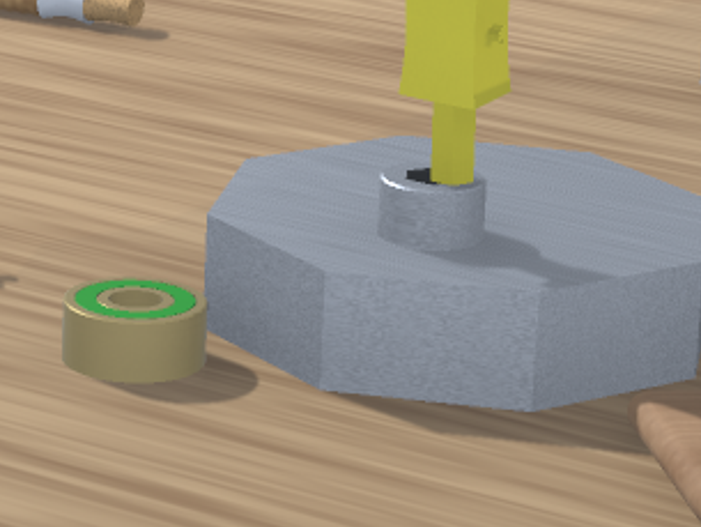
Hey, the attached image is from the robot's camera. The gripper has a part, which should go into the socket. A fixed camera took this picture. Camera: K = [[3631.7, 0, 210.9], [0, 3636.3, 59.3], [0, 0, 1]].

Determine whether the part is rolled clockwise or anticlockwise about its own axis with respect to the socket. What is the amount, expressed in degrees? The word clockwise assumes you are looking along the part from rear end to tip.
0.0 degrees
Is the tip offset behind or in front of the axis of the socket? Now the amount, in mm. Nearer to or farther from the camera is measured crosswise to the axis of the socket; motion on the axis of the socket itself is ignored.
1.6 mm in front
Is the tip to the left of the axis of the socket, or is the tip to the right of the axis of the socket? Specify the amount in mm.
3.4 mm right
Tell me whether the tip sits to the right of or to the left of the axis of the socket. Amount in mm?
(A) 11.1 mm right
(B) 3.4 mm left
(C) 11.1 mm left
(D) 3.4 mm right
D
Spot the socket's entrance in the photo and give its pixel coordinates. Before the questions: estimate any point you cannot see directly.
(433, 176)
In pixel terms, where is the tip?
(452, 178)
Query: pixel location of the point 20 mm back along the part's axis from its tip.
(455, 71)
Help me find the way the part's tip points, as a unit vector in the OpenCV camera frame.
[-0.01, 0.96, 0.29]
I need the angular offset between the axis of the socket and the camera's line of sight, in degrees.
73.6
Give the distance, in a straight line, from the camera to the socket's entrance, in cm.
65.6 cm
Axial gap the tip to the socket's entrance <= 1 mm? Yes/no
Yes
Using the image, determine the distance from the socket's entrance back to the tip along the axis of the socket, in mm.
0.3
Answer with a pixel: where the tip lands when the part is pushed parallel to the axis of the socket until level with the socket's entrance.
(452, 179)
